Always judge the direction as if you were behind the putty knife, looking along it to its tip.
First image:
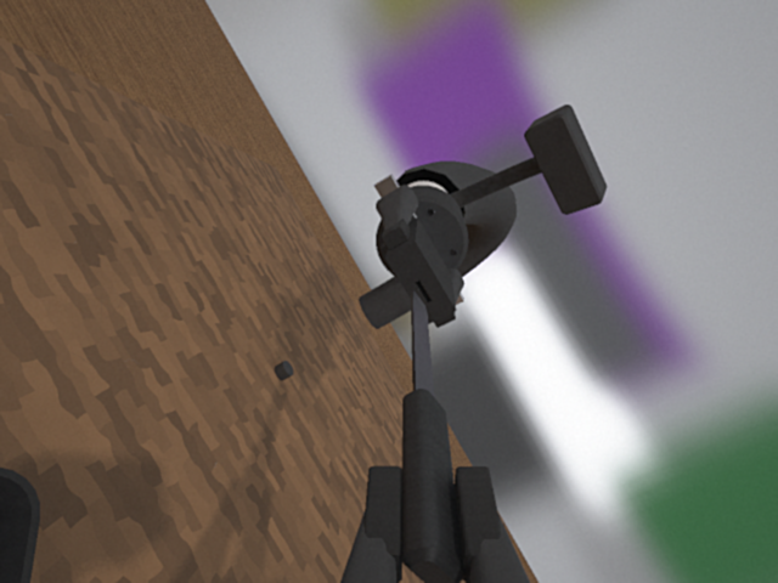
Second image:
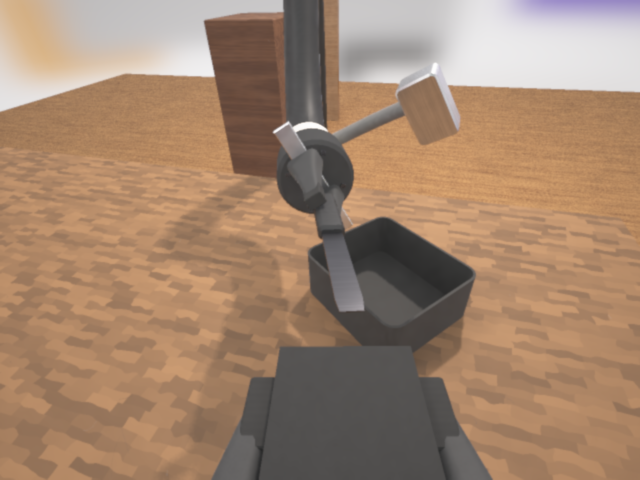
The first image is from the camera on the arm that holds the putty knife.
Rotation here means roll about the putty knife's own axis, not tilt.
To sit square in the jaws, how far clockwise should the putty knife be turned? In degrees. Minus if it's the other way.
32.0
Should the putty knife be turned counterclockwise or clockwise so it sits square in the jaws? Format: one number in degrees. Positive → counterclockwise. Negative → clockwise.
-32.0
